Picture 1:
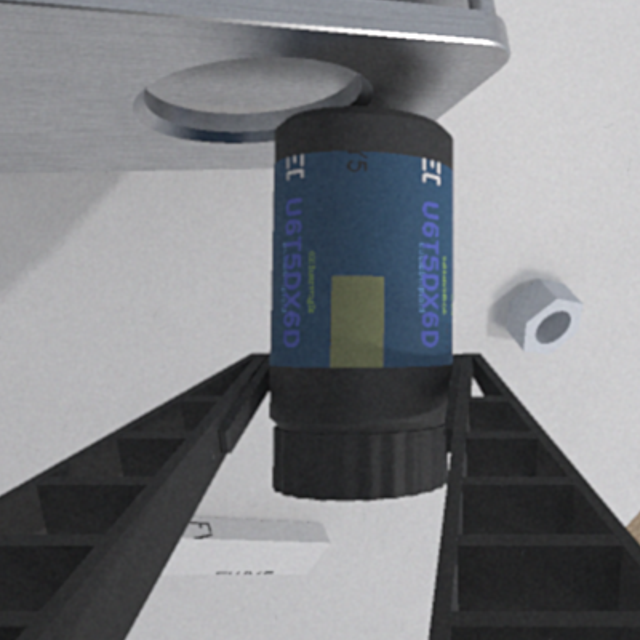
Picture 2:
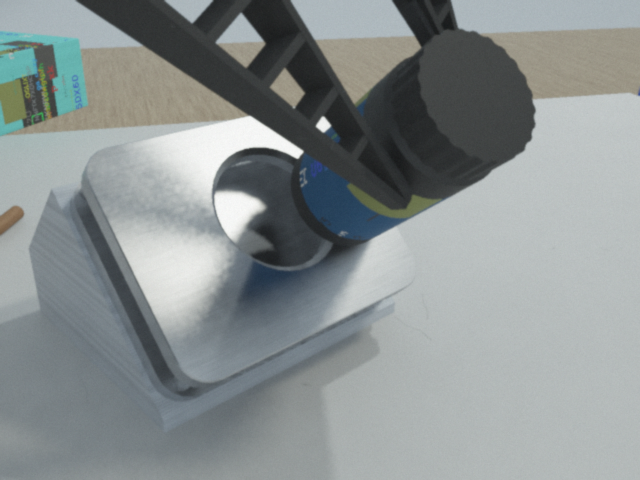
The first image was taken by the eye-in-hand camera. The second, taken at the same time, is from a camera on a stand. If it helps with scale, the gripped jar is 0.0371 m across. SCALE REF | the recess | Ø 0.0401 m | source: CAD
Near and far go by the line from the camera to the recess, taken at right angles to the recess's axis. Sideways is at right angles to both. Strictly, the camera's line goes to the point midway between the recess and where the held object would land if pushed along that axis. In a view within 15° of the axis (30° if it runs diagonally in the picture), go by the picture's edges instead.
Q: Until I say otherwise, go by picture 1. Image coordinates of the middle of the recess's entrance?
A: (258, 106)
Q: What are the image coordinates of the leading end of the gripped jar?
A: (365, 129)
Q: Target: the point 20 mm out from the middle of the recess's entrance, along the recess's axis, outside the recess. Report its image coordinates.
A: (273, 207)
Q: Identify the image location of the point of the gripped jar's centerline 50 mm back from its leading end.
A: (362, 367)
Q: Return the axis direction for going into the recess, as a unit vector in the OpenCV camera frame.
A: [-0.17, -0.98, 0.10]
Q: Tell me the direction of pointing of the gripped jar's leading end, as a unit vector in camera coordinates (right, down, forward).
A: [0.00, -1.00, 0.07]
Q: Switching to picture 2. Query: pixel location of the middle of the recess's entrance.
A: (277, 206)
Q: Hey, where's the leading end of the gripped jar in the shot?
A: (339, 193)
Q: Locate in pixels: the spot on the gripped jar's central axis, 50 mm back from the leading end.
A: (424, 133)
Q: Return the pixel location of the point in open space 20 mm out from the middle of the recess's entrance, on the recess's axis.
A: (306, 175)
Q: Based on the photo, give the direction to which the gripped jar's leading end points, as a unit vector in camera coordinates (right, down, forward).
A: [-0.43, 0.27, 0.86]
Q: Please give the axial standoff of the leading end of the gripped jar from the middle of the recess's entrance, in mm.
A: 3.1 mm
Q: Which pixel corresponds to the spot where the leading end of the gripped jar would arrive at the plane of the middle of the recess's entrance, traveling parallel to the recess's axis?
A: (334, 198)
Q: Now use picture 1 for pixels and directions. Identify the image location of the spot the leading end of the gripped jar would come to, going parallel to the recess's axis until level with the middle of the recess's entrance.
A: (363, 115)
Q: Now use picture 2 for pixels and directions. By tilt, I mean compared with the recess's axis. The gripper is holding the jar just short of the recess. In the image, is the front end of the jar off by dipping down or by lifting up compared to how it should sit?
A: up
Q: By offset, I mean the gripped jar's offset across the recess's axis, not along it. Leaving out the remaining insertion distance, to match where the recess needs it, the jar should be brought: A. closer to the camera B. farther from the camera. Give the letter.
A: A
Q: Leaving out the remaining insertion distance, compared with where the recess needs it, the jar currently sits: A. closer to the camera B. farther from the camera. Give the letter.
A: B
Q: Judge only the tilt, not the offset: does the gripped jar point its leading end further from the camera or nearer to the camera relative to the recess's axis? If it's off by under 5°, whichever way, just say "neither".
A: further
